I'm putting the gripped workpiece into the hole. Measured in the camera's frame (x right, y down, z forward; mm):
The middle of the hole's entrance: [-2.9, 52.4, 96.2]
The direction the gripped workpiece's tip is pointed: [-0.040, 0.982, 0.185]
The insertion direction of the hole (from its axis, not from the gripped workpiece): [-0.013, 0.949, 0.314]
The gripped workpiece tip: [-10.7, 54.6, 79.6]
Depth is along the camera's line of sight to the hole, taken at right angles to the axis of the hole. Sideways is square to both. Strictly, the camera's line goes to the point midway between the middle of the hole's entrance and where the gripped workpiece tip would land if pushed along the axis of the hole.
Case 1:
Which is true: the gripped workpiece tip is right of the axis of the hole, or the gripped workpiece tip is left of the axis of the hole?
left
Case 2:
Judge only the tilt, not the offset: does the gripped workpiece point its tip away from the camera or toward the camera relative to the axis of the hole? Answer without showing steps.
toward
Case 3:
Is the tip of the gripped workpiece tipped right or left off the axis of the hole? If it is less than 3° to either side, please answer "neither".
neither
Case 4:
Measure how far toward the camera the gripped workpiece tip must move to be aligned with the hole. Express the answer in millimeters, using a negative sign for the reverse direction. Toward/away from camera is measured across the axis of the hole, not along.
-16
